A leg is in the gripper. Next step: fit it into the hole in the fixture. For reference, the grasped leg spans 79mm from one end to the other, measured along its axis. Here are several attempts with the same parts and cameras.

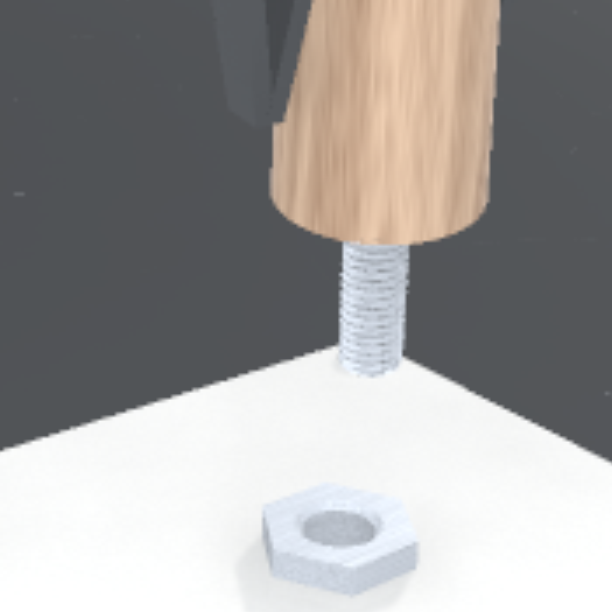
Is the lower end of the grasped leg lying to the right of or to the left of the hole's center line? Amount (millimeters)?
2.8 mm right
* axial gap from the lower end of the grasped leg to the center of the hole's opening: 16.9 mm

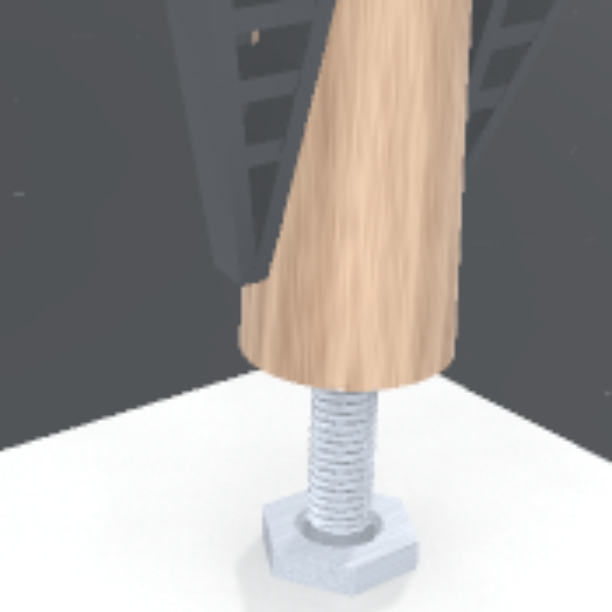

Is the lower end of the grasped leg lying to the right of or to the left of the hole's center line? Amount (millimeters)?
0.0 mm
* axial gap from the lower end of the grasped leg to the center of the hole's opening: 0.7 mm

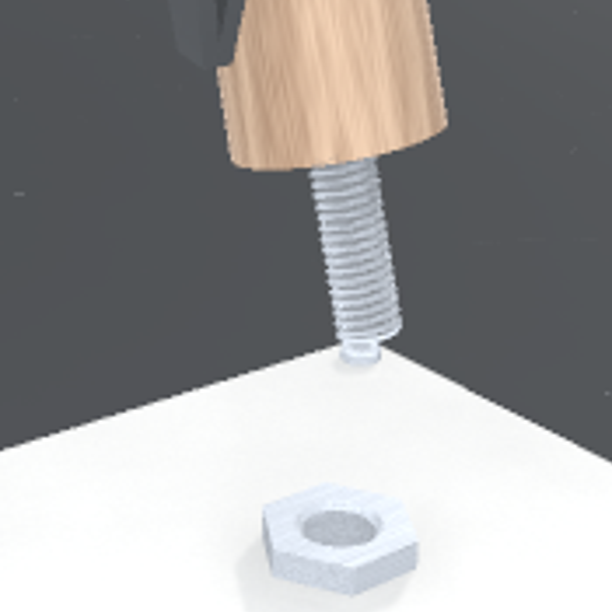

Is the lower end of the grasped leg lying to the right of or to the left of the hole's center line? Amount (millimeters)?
2.6 mm right
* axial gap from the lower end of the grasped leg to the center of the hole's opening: 23.0 mm

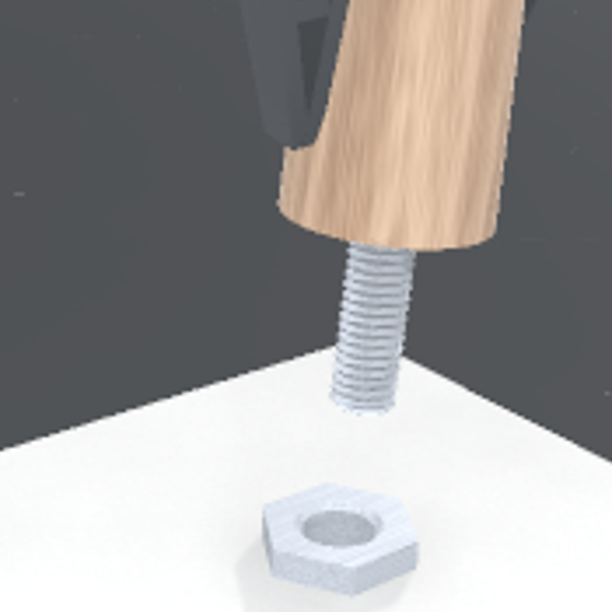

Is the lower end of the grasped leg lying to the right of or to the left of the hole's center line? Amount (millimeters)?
2.1 mm right
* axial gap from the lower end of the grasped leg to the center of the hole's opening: 14.8 mm

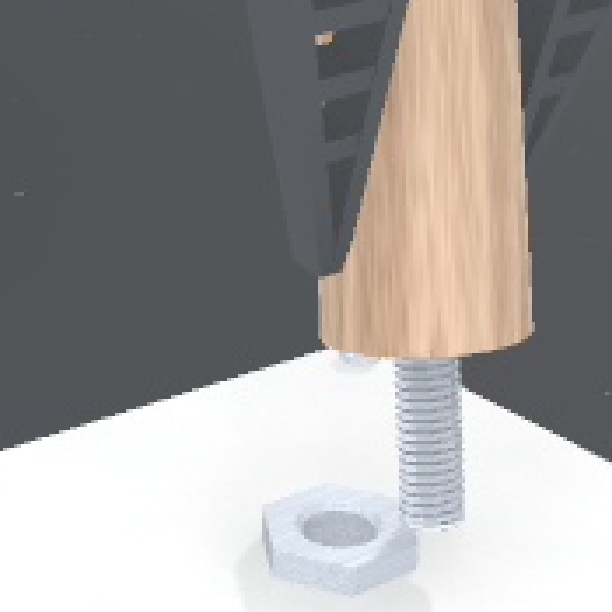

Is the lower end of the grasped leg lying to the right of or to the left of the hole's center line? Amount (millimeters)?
11.3 mm right
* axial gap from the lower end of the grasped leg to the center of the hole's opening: 1.4 mm

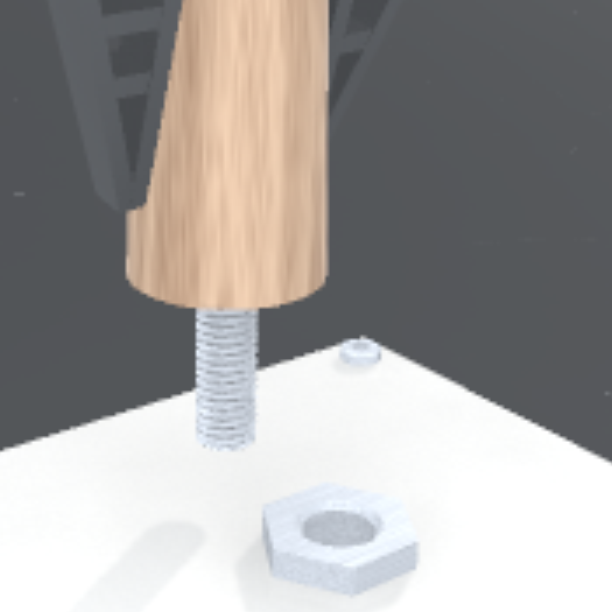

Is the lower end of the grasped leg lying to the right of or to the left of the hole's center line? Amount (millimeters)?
14.5 mm left
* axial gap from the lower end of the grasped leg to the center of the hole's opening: 2.9 mm

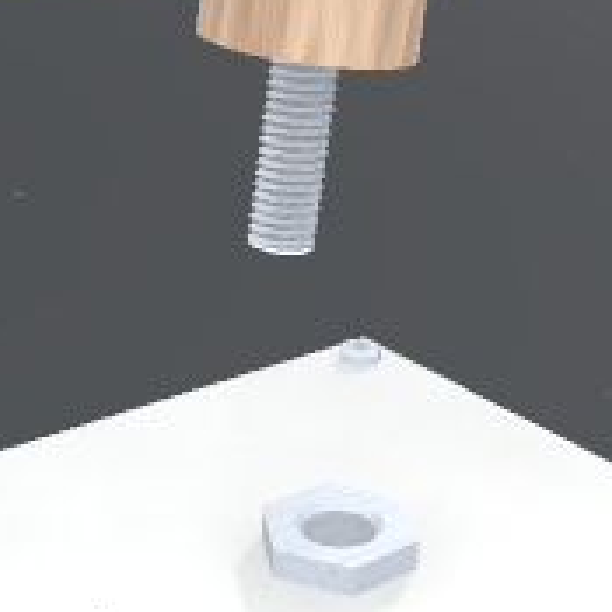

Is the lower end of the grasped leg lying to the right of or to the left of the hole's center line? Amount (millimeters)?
8.1 mm left
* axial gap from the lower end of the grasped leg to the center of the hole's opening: 32.9 mm

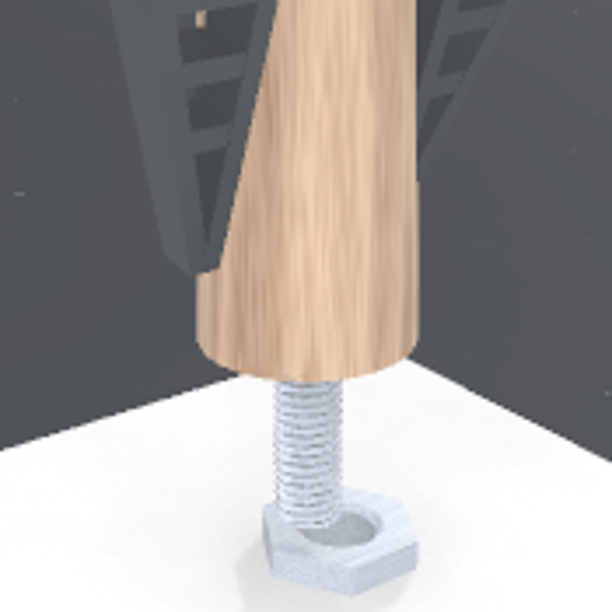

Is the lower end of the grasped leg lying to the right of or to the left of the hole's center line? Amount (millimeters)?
3.7 mm left
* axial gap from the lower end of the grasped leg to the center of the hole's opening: 2.9 mm
